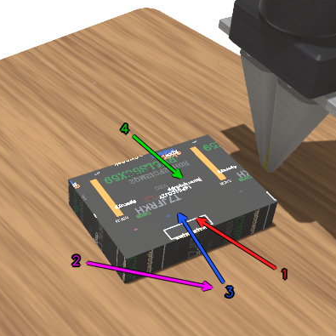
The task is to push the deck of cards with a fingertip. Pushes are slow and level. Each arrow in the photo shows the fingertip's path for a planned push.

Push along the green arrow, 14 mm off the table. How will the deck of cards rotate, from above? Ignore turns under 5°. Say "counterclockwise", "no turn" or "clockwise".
clockwise
